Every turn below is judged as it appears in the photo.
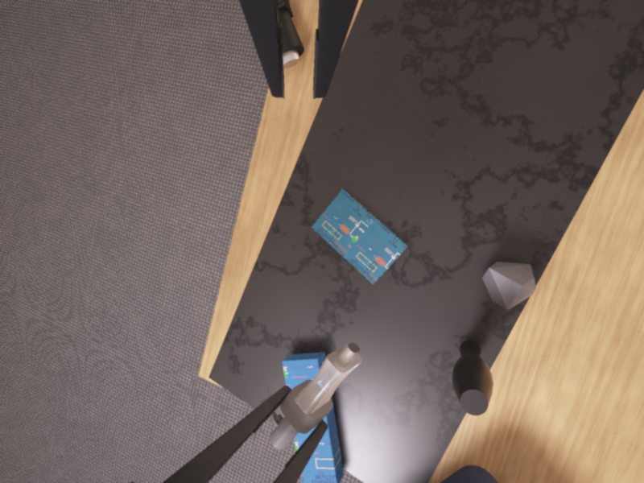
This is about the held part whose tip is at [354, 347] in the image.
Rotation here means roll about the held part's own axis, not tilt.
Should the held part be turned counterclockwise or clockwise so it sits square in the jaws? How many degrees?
9° counterclockwise
